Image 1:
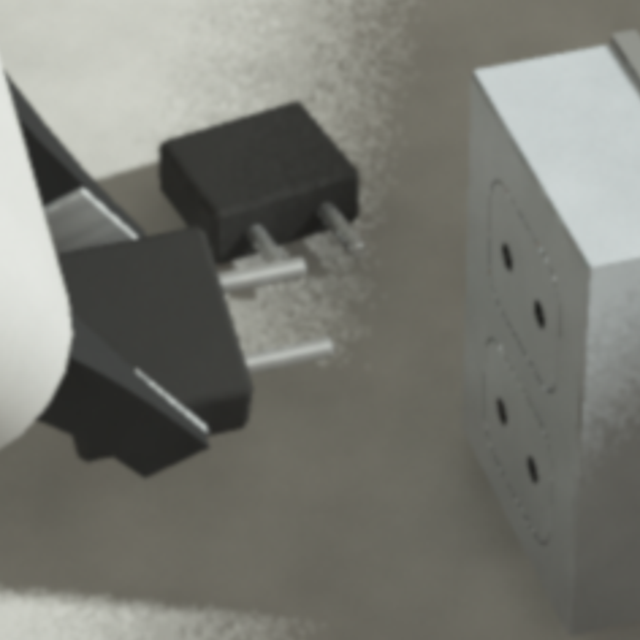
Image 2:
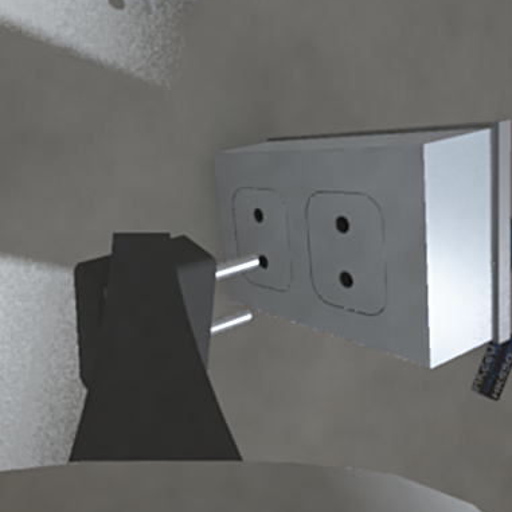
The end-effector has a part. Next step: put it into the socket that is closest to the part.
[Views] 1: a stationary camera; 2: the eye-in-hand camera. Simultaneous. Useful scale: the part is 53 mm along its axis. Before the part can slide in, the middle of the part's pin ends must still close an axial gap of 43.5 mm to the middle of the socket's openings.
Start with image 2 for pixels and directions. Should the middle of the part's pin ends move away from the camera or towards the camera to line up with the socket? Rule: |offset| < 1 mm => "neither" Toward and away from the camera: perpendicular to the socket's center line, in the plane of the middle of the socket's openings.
away
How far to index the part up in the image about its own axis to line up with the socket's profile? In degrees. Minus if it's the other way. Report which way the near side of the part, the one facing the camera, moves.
19.0
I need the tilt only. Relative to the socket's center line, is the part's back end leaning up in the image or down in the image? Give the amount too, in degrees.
0.0°
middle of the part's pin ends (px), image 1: (317, 306)
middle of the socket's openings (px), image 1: (523, 285)
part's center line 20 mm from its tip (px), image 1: (220, 326)
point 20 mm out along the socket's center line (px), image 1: (429, 304)
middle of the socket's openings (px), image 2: (344, 252)
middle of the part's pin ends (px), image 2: (250, 287)
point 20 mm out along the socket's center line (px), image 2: (298, 267)
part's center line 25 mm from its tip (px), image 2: (179, 311)
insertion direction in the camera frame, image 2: [0.88, -0.25, 0.41]
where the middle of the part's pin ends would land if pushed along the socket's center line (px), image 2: (356, 252)
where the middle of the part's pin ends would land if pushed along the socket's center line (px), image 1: (522, 263)
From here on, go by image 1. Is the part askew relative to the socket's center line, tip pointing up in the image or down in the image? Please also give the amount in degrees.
0.0°
